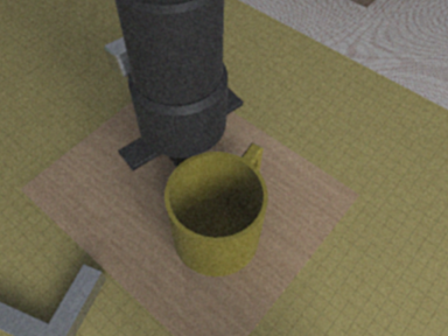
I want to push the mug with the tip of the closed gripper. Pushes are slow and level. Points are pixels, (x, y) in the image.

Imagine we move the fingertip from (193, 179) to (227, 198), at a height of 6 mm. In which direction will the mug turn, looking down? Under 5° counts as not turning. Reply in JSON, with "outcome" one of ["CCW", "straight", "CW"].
{"outcome": "CW"}
